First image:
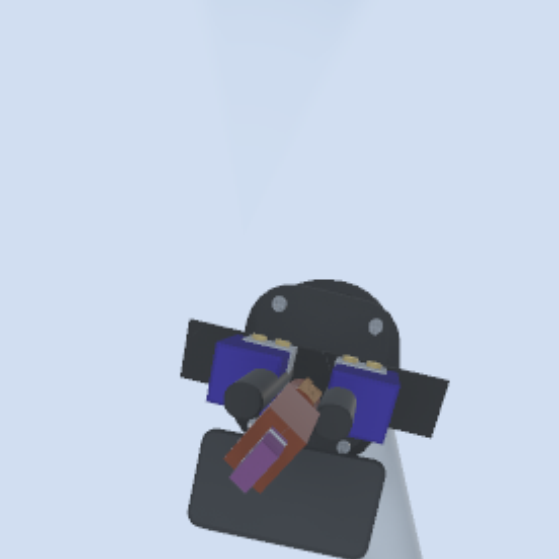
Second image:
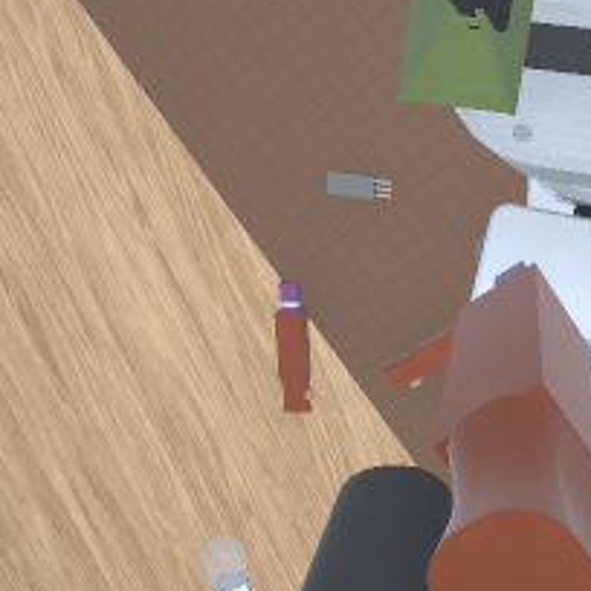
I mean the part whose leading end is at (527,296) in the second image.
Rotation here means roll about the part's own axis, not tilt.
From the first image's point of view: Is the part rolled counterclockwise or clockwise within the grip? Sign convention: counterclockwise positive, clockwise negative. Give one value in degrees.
-30.1

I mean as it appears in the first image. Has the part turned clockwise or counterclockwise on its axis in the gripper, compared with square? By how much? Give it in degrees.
30.1° clockwise

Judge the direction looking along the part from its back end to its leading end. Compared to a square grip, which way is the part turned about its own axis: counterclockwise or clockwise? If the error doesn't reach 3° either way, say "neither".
counterclockwise
